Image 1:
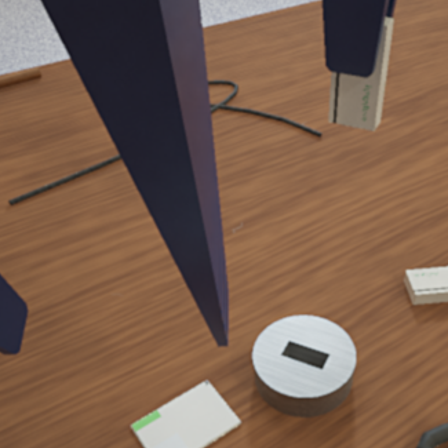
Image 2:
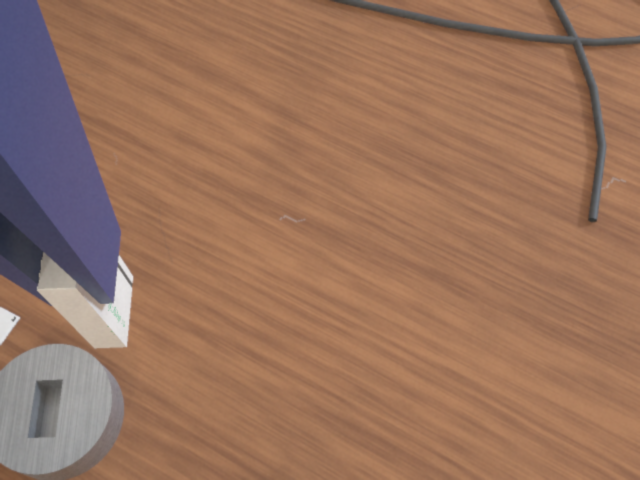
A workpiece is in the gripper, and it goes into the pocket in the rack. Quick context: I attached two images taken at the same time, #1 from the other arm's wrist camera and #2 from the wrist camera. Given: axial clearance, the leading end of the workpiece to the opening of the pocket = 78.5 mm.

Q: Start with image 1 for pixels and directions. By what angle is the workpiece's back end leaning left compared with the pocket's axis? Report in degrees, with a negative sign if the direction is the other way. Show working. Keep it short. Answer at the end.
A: Tip at (354, 122)
10 mm back along its center line: (356, 94)
If it were straight, that would be at (356, 94)
The difference has a component of 0.0 px left
At about 3.0 px/mm, that's 0.0 / 3.0 = 0.0 mm
Its back end leans asin(0.0 / 10) = 0° that way
=> 0
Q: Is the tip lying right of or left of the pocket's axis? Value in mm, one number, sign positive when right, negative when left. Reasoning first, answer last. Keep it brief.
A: Tip at (354, 122), pocket at (305, 354)
Gap along the axis ≈ 78.5 mm
Pushed straight in, it lands at (338, 283)
Its miss has a component of 28.5 px right
Scale that way ≈ 2.33 px/mm
Offset = 28.5 / 2.33 = 12.2 mm
=> +12.2
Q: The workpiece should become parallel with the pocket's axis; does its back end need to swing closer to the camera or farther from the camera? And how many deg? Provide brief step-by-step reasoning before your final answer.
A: If it were straight, the workpiece would be seen about 63° from end-on
It's seen about 63° from end-on
Its back end leans 63 - 63 = 0°
=> 0 deg
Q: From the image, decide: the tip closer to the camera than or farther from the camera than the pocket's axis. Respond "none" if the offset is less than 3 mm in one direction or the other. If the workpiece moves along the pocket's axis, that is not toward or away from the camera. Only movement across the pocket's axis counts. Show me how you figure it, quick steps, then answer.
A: Image 1: tip at (354, 122), pocket at (305, 354)
Image 2: tip at (114, 311), pocket at (45, 408)
Let g be the gap along the axis, d the offset away from image 1's camera, and s the offset to the right in image 1
s ≈ 12.2 mm
In image 1 it looks 81.3 mm out along the axis: 0.62 g + 0.79 d - 0.04 s = 81.3
In image 2 it looks 0.3 mm out along the axis: 0.43 g - 0.59 d - 0.69 s = 0.3
Solving: g = 78.2 mm, d = 42.2 mm
=> Farther
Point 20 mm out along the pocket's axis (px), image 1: (306, 321)
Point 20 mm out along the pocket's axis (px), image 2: (20, 392)
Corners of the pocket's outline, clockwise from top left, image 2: (36, 380), (62, 379), (55, 437), (27, 438)
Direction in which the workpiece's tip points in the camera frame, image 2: [0.03, 0.44, 0.90]
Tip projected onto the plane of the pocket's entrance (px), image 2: (183, 398)
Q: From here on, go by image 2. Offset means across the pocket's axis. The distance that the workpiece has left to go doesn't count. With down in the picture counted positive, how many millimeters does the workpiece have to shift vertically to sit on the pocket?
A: 2.7 mm
